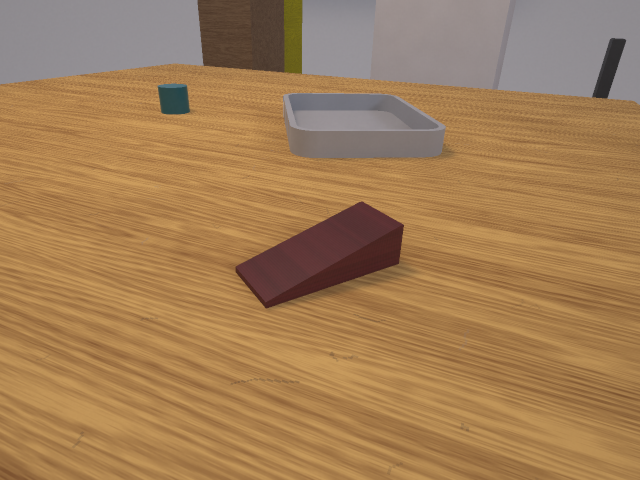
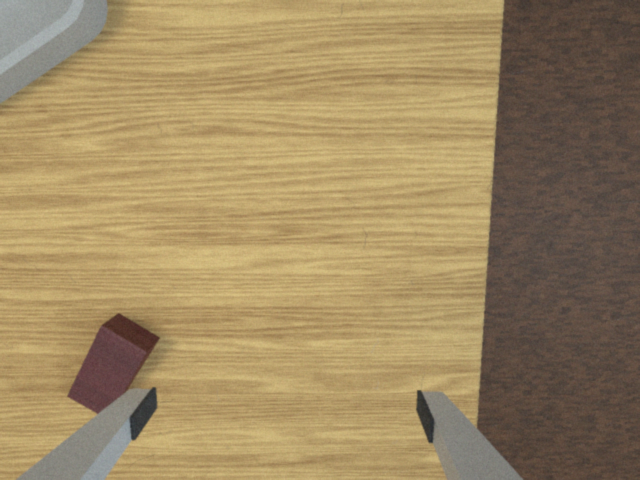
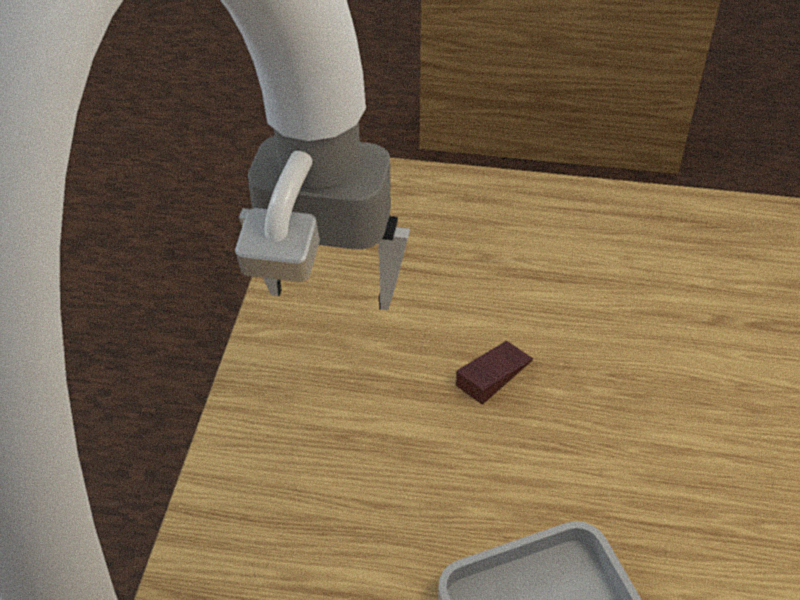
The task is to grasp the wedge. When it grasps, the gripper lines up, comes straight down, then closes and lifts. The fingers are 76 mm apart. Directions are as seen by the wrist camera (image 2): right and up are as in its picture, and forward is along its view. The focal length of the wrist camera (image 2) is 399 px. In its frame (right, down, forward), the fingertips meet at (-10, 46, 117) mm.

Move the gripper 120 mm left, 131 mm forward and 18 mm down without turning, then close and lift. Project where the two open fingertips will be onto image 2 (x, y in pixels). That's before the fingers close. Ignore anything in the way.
(50, 343) and (172, 344)

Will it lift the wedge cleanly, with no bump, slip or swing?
Yes

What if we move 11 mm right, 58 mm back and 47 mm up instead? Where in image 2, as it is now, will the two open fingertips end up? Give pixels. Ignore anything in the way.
(74, 231) and (586, 235)

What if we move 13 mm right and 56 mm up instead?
(201, 207) and (460, 209)
